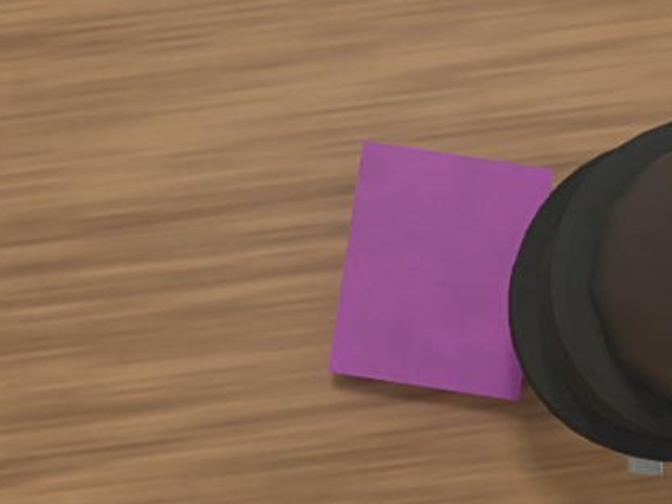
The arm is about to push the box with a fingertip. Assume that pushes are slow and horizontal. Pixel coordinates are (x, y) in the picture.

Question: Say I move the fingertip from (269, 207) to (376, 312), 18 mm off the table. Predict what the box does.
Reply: It slides, and turns counterclockwise by about 15° (seen from above).
